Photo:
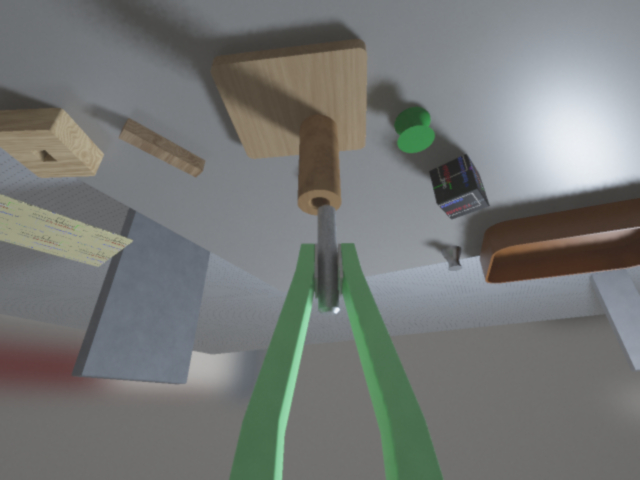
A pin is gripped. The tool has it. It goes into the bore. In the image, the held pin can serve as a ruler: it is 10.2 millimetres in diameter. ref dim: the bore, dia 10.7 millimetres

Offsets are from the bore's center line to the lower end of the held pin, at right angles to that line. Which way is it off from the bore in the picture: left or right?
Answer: Right

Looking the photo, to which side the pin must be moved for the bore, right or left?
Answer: Left

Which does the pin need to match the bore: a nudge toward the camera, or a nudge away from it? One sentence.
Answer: It needs a nudge away from the camera.

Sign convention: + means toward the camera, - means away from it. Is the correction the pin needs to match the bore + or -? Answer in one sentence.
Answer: The correction is -.

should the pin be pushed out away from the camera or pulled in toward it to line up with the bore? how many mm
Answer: pushed out away from the camera, 7 mm
